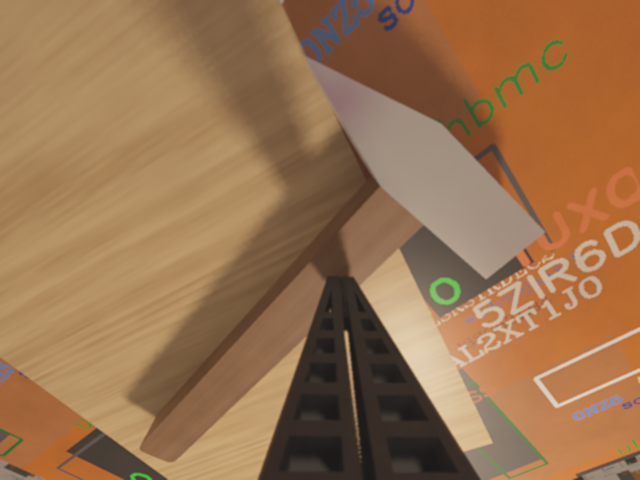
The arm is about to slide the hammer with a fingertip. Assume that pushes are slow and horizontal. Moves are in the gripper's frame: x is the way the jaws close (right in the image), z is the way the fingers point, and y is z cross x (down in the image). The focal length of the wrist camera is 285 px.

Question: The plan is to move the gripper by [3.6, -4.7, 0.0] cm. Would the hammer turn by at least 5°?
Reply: No

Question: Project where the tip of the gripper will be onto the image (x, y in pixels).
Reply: [438, 182]

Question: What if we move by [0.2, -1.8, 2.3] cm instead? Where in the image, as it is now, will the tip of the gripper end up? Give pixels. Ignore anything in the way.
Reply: [341, 226]

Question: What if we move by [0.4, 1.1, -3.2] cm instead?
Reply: [355, 357]

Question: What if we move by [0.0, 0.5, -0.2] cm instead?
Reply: [340, 295]
